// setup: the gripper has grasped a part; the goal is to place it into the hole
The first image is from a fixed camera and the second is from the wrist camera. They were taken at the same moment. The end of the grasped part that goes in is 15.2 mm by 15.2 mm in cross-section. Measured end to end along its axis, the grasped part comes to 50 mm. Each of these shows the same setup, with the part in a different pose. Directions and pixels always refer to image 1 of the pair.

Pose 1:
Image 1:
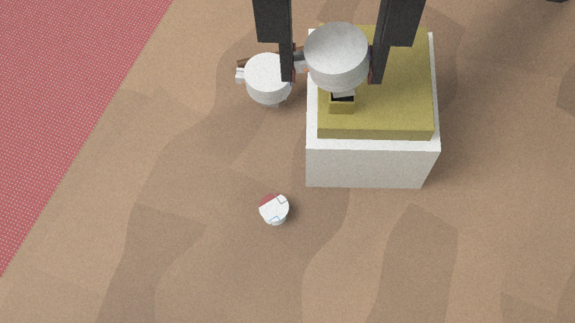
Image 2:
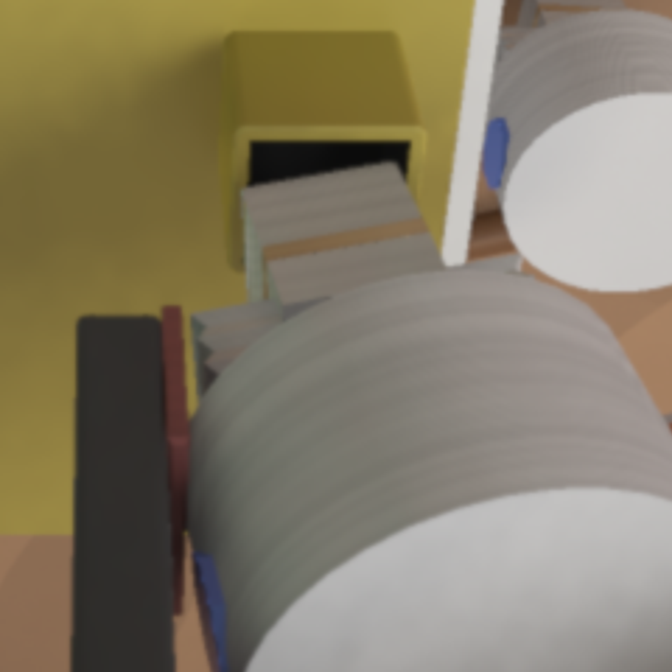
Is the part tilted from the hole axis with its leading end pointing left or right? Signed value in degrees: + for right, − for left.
9

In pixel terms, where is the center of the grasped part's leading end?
(343, 87)

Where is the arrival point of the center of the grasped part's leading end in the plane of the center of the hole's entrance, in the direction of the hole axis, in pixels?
(343, 89)

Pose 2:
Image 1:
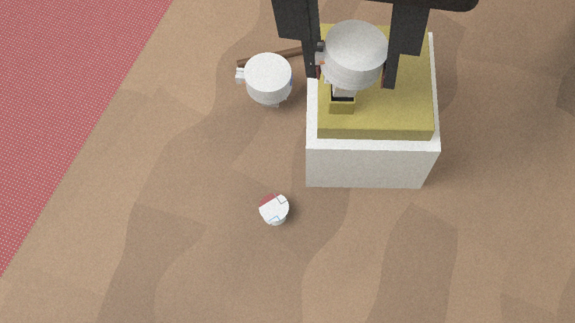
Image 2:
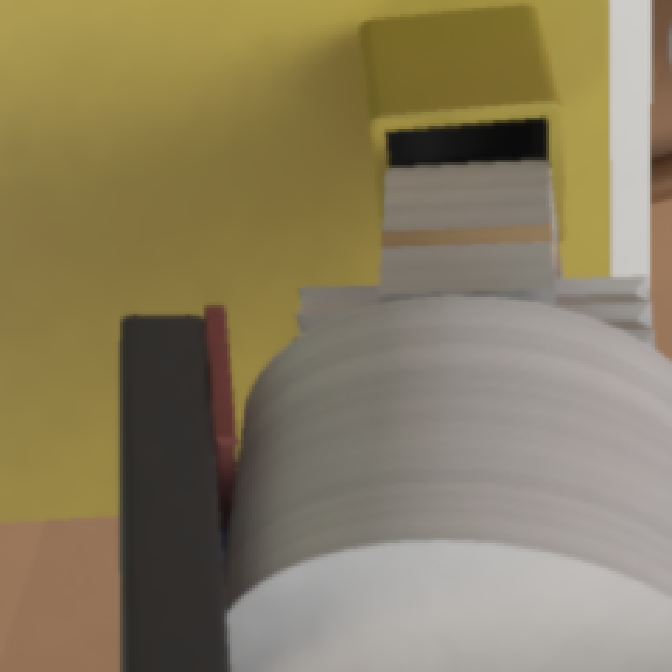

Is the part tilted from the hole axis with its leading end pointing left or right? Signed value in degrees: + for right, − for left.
-6

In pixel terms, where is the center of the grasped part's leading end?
(342, 87)

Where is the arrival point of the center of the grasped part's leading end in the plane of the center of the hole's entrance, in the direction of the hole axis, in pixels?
(342, 91)

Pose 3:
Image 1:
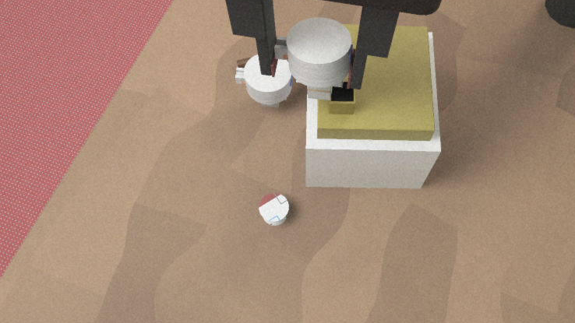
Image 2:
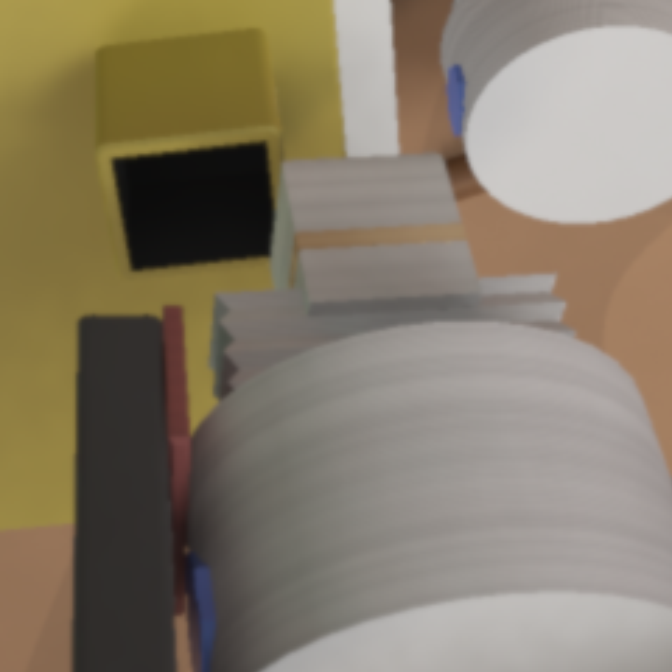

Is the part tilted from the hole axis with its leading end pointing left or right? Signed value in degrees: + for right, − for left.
3

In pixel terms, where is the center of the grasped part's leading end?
(320, 90)

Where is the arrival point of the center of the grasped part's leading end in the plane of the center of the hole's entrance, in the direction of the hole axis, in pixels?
(320, 95)

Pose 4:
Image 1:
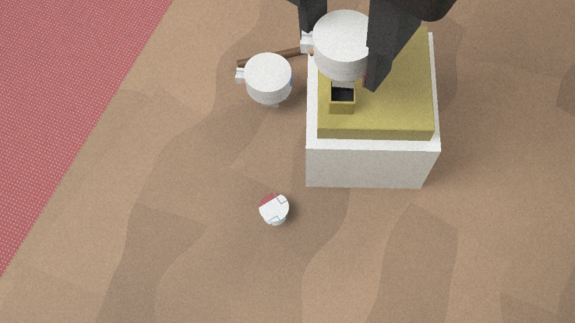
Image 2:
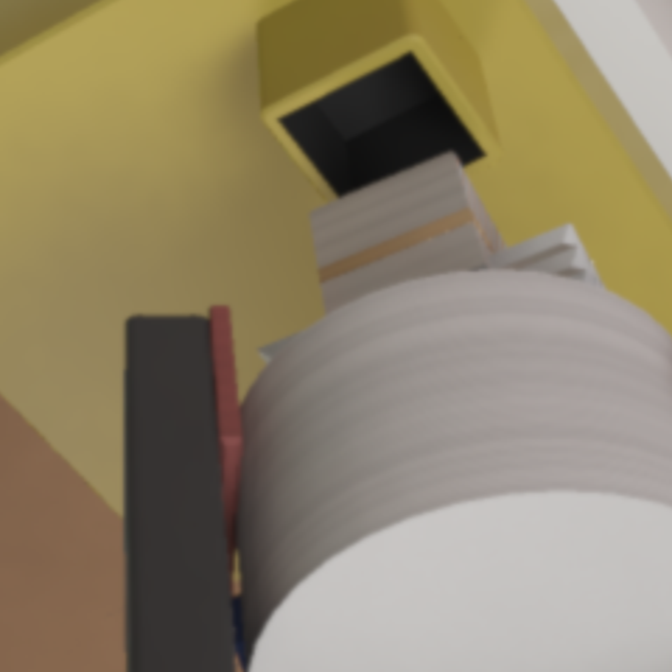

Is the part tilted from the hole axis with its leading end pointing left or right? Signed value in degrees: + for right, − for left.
3

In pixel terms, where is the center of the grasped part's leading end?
(344, 78)

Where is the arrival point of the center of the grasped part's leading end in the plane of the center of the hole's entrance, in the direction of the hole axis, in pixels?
(343, 85)
